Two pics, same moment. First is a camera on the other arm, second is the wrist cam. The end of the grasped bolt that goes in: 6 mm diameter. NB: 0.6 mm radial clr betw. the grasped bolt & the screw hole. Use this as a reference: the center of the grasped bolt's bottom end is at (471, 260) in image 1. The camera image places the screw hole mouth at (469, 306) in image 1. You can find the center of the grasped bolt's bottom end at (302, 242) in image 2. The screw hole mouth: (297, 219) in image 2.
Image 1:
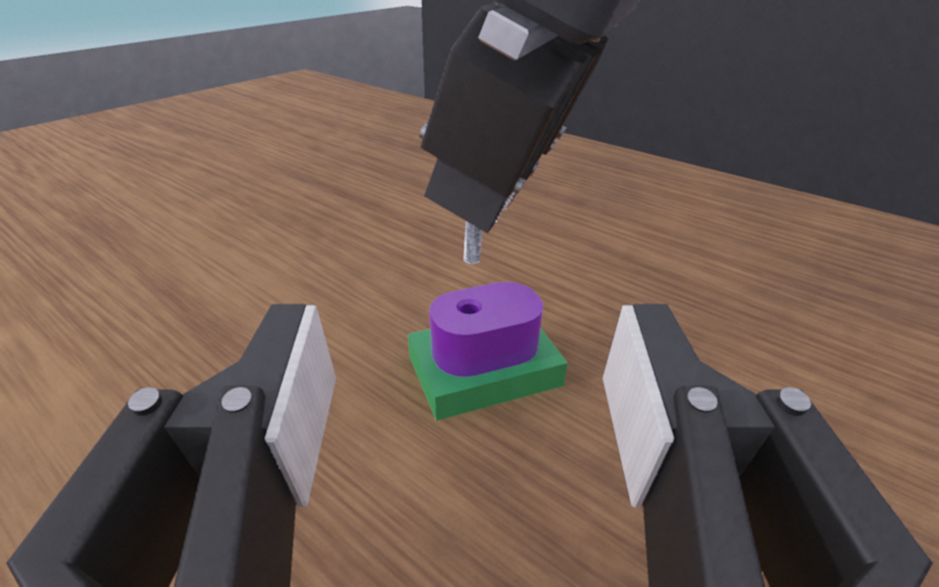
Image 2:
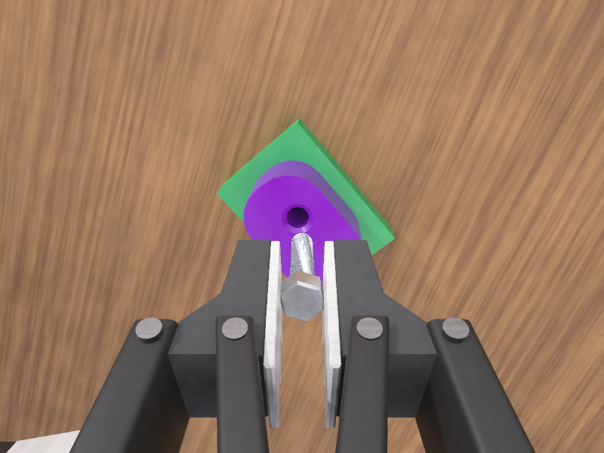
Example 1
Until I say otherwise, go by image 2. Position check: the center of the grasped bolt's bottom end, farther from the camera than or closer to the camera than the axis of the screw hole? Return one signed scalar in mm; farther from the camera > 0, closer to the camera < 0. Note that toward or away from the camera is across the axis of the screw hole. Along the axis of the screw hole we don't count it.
-0.3
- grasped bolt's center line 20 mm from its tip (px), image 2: (302, 276)
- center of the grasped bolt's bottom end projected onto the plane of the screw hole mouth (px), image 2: (304, 219)
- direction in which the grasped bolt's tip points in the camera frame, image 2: [0.00, -0.39, 0.92]
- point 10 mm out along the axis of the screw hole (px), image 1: (469, 284)
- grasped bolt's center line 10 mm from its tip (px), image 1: (473, 235)
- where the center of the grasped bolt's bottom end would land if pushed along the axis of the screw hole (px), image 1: (471, 303)
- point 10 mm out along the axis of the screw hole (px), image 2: (295, 230)
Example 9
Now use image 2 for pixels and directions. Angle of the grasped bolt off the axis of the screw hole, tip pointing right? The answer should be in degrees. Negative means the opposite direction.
-2
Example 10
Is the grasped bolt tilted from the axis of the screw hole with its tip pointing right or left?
left
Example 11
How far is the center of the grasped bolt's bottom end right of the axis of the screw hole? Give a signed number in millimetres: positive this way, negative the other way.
2.2
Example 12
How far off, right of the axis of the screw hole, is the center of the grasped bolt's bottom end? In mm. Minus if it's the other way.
2.2
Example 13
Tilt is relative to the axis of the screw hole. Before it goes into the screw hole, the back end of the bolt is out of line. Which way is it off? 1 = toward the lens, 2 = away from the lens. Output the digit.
2
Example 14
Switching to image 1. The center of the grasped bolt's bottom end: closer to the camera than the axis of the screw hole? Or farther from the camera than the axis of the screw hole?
farther
